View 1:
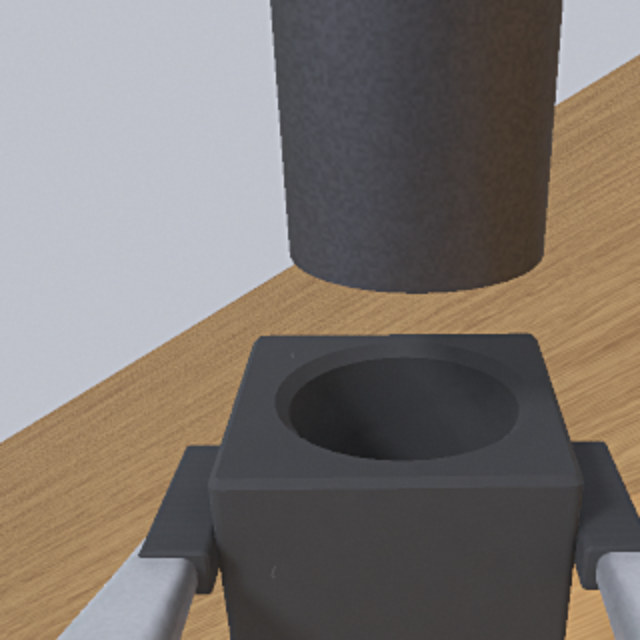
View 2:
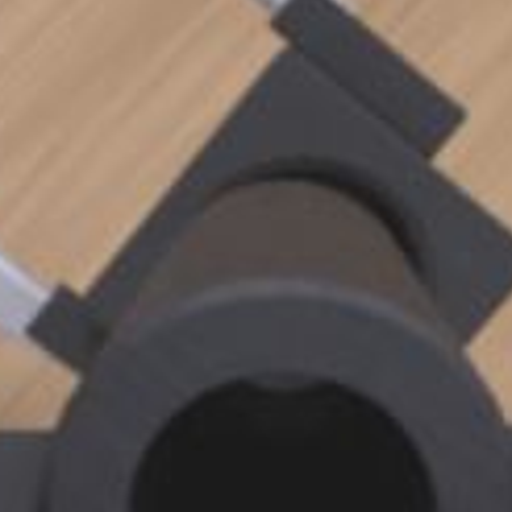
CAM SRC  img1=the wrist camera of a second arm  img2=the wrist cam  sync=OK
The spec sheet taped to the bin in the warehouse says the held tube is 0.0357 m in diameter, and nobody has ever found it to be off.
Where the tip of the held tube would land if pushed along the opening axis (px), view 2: (284, 290)
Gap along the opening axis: 24.3 mm
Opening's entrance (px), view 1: (403, 394)
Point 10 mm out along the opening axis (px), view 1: (403, 335)
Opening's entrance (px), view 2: (304, 290)
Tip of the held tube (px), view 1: (416, 248)
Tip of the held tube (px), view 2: (284, 310)
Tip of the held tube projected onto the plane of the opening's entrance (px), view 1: (416, 401)
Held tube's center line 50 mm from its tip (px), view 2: (283, 364)
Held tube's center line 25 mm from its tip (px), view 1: (416, 53)
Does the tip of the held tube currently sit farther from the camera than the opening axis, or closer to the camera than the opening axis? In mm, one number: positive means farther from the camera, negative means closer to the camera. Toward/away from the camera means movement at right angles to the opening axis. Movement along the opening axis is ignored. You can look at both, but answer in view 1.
-2.3
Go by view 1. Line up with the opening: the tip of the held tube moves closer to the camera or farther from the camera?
Farther
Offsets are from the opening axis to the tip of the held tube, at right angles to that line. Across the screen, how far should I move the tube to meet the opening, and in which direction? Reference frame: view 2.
3.1 mm to the right
